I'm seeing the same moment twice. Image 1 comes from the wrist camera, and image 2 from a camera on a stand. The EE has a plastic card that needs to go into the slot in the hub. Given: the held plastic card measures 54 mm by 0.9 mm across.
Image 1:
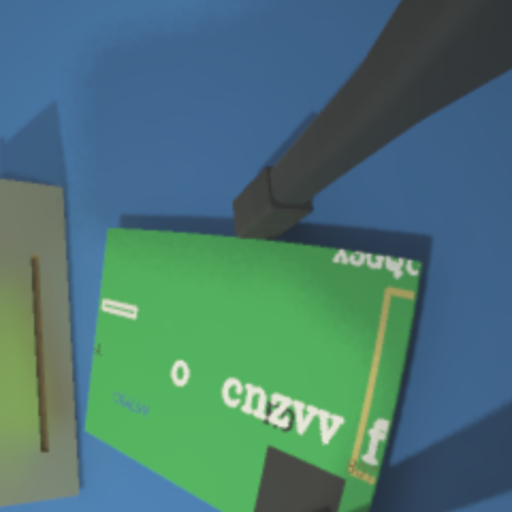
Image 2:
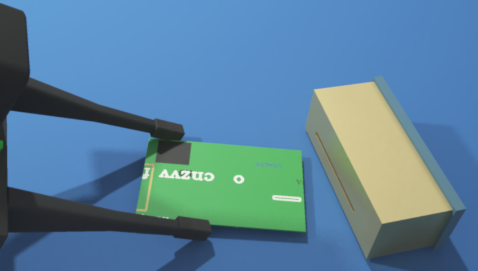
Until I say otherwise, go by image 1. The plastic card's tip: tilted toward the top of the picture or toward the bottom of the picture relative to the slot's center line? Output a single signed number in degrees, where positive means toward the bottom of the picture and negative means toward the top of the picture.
-16
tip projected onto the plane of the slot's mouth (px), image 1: (63, 338)
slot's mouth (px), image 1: (39, 352)
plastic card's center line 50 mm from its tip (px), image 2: (210, 181)
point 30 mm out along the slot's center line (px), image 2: (280, 178)
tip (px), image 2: (303, 189)
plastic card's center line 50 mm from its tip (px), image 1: (233, 376)
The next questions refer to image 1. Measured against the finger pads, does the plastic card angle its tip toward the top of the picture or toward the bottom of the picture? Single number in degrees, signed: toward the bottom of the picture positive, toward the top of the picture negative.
-17
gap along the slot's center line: 0.017 m
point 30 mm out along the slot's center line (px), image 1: (99, 340)
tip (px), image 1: (96, 331)
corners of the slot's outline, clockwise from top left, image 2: (316, 130), (354, 209), (353, 212), (315, 133)
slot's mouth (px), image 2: (333, 169)
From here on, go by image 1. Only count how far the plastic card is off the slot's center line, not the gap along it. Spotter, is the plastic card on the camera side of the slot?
No
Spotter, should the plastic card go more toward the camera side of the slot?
Yes
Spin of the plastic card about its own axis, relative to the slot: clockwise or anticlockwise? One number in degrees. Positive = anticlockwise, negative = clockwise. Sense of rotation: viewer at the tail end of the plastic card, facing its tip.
0
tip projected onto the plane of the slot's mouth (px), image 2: (333, 184)
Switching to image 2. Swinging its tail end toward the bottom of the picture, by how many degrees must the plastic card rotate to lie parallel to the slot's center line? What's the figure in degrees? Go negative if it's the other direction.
14
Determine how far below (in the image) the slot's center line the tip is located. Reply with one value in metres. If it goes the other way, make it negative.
0.008
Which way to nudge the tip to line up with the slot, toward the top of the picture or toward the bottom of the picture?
up
